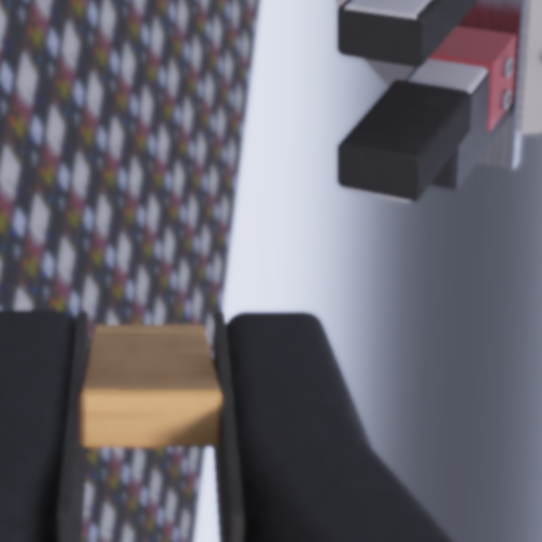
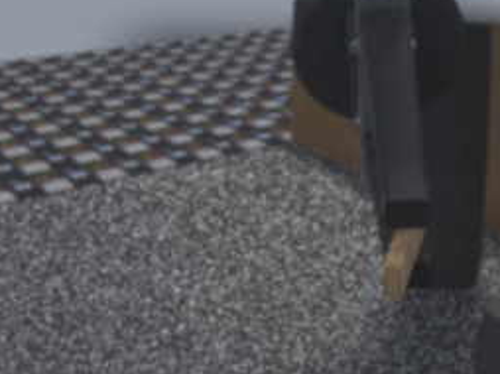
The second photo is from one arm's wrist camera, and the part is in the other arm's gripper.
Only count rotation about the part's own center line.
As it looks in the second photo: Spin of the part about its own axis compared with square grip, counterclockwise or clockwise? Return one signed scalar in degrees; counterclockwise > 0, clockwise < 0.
0.0
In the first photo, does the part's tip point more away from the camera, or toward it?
away
